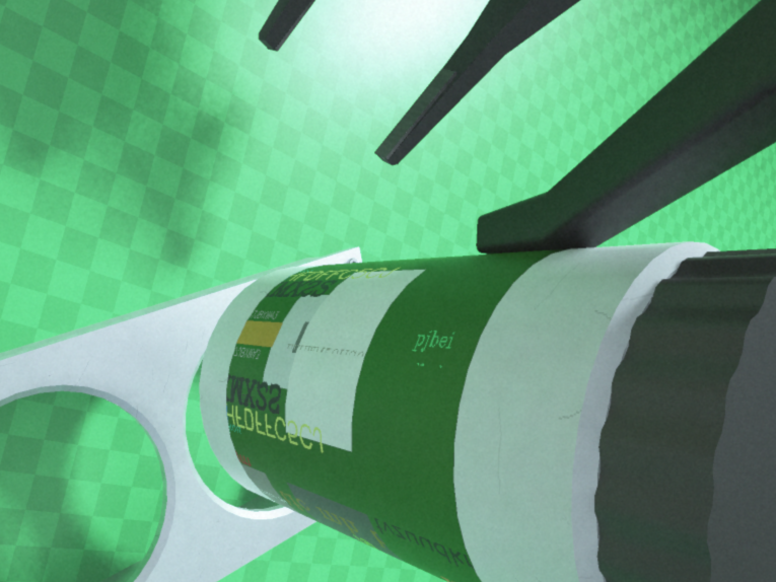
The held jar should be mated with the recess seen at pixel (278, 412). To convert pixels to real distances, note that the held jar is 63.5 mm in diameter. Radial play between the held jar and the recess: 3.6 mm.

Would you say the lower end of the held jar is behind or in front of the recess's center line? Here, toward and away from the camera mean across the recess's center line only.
in front
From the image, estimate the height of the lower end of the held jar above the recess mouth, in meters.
0.0407 m
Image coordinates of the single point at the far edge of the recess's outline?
(350, 428)
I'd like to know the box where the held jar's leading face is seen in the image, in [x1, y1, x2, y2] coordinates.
[203, 275, 375, 489]
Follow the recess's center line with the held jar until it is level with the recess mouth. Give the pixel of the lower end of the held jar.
(222, 368)
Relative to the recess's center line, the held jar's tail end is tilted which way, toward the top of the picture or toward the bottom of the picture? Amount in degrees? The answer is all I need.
0°
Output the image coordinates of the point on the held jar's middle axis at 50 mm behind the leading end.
(441, 409)
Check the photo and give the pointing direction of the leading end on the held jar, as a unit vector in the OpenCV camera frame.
[-0.57, -0.06, 0.82]
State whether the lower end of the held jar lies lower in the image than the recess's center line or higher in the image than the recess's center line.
higher
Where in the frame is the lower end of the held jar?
(297, 382)
